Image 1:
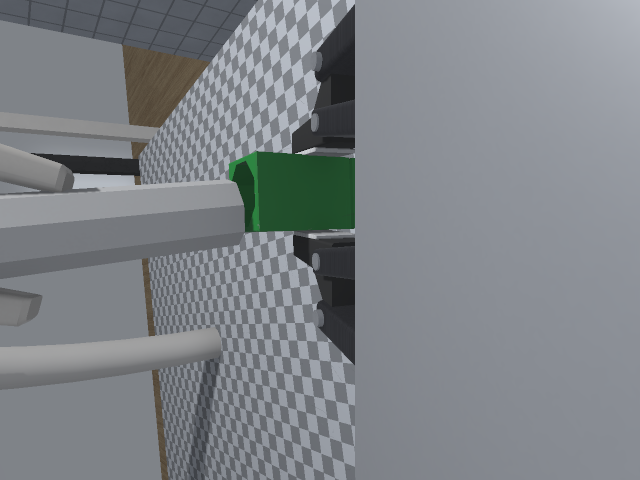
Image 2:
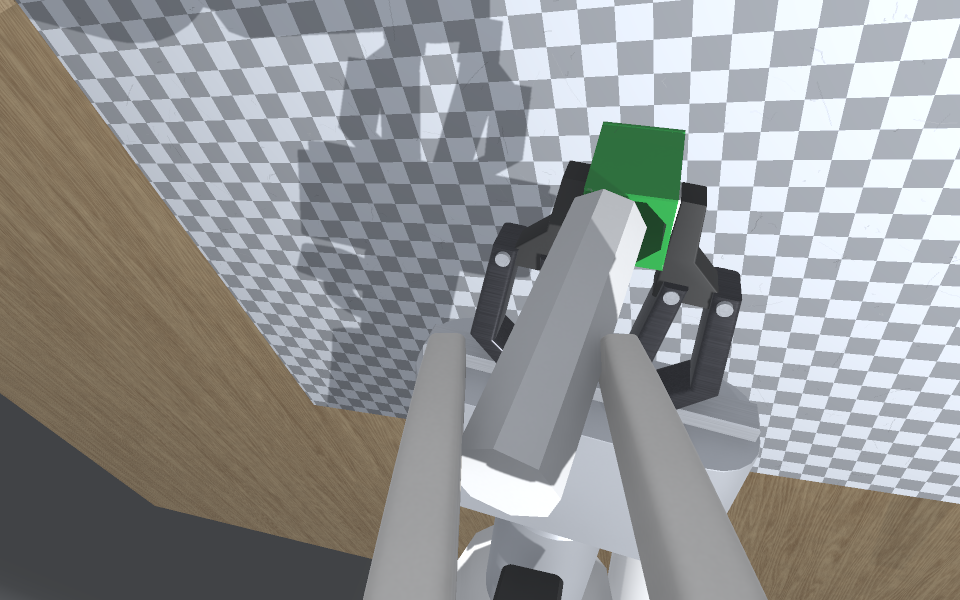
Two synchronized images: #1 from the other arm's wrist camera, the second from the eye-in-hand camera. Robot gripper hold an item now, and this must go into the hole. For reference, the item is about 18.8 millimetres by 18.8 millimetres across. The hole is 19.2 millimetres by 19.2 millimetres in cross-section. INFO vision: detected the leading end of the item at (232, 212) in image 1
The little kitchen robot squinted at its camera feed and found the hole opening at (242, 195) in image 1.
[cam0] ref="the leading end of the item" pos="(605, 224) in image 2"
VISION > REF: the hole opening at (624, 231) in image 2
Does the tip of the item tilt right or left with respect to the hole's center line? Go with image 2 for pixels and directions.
right
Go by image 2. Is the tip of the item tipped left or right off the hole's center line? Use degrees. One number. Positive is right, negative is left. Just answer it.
5.2
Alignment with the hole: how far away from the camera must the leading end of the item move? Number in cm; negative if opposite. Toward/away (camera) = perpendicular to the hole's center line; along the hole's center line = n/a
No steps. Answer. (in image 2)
0.29
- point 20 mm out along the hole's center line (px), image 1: (173, 194)
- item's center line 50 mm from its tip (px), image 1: (38, 232)
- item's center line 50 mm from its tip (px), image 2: (546, 373)
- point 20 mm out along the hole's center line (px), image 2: (614, 285)
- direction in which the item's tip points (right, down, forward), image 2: [0.36, -0.66, 0.66]
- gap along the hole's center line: 0.20 cm
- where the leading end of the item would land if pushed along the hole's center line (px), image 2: (606, 219)
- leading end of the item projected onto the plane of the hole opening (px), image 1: (239, 212)
